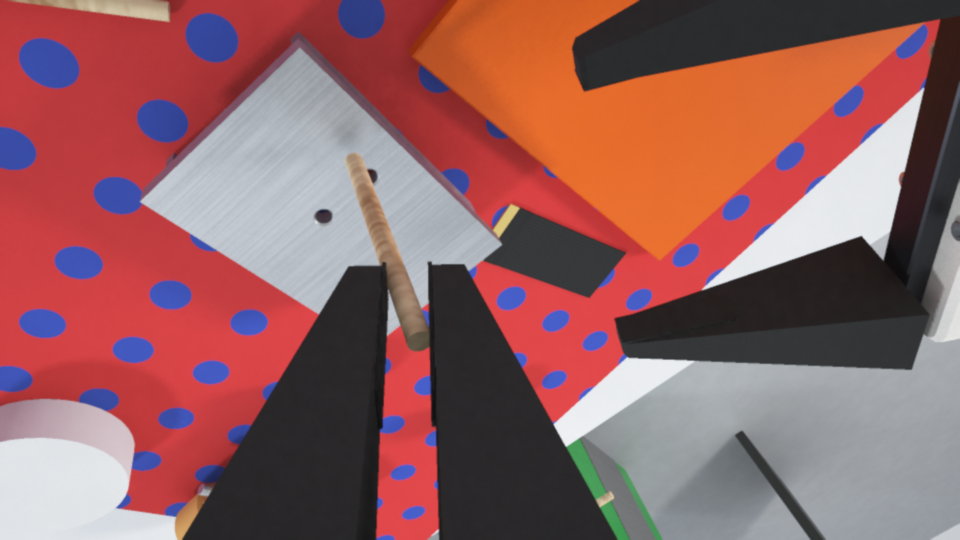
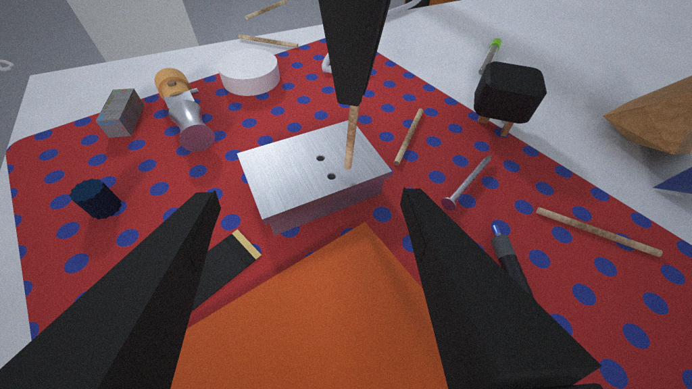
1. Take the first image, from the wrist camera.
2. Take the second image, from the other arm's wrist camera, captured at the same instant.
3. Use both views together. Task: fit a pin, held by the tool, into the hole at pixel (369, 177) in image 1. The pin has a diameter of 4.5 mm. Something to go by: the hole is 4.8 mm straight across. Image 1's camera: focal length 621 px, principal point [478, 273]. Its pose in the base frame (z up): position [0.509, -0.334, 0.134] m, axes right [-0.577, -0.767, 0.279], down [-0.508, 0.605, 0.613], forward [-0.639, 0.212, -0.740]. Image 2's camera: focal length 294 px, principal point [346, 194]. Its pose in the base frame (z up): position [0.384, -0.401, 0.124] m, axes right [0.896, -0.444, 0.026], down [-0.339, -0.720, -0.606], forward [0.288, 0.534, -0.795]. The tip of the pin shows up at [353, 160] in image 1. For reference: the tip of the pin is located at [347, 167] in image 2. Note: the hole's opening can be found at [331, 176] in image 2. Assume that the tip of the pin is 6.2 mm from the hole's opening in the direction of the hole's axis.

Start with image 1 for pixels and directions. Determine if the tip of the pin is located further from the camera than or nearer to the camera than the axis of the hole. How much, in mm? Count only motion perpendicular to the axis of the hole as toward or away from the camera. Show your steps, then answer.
Image 1: leading end at [353, 160], hole at [369, 177]
Image 2: leading end at [347, 167], hole at [331, 176]
Let g be the gap along the axis, d the offset away from image 1's camera, and s the offset to the right in image 1
s ≈ -2.6 mm
In image 1 it looks -5.1 mm out along the axis: 0.51 g + 0.86 d + 0.01 s = -5.1
In image 2 it looks 5.3 mm out along the axis: 0.65 g + 0.08 d - 0.75 s = 5.3
Solving: g = 6.3 mm, d = -9.7 mm
Answer: Nearer, 9.7 mm

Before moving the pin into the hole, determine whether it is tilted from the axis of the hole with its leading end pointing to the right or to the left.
Left

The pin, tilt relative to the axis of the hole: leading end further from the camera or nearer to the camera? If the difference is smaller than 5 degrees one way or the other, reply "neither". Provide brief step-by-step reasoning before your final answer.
Leading end at [353, 160]
50 mm back along its center line: [395, 273]
If it were straight, that would be at [387, 284]
The difference has a component of 8.7 px nearer to the camera
At about 3.99 px/mm, that's 8.7 / 3.99 = 2.2 mm
Its tail end leans asin(2.2 / 50) = 3° that way, so its leading end points further from the camera
Answer: neither

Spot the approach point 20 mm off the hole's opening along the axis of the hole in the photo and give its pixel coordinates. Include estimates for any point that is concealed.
[381, 218]

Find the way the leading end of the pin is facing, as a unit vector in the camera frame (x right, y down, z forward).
[-0.31, -0.57, 0.76]

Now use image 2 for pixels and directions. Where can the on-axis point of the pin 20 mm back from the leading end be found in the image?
[350, 143]

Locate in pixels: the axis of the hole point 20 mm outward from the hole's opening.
[331, 152]

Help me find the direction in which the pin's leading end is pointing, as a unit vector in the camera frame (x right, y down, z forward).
[-0.07, 0.57, 0.82]

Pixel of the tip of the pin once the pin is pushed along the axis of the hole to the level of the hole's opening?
[347, 173]

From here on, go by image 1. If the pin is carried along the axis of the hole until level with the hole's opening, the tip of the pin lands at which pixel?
[350, 149]

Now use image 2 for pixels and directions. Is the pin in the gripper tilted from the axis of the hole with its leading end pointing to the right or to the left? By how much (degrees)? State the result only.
Left, 2 degrees

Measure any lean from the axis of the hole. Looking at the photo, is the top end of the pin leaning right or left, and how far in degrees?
Right, 2°
